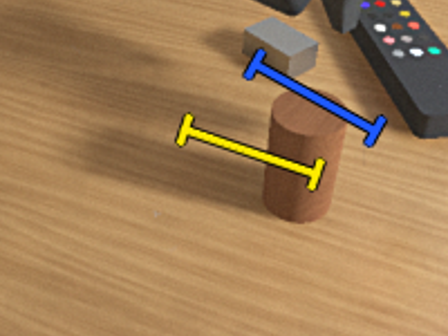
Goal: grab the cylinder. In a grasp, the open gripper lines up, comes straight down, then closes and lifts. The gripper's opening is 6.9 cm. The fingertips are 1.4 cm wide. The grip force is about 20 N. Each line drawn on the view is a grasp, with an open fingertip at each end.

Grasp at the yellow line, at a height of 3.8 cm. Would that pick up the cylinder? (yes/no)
no
